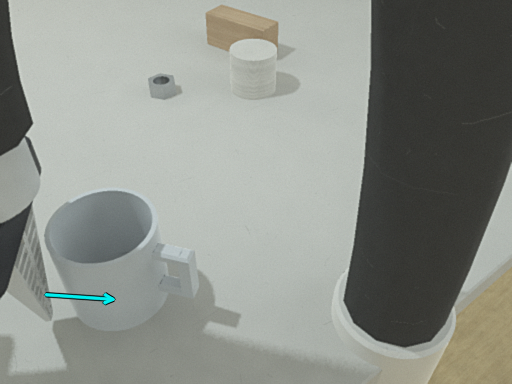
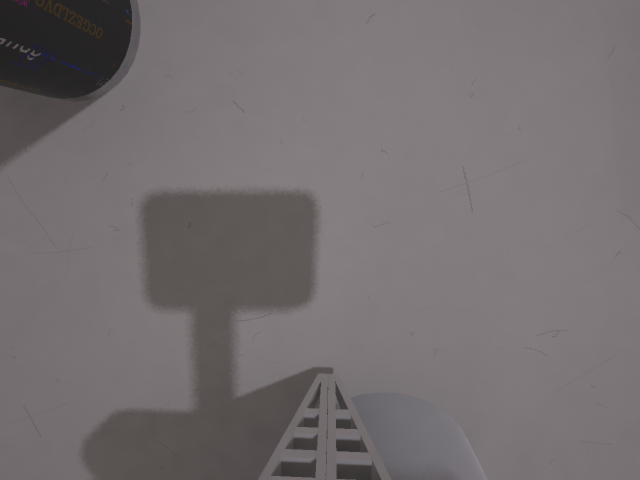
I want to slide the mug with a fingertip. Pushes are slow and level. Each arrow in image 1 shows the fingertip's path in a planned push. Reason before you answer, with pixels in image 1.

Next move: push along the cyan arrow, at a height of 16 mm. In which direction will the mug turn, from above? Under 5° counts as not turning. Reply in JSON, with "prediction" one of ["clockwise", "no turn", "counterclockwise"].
Center of mass: (121, 265)
Path: (46, 294) to (112, 299)
Looking along the push, its line passes 20 mm right of the center of mass.
Pushing on the right turns it counterclockwise.
Answer: {"prediction": "counterclockwise"}
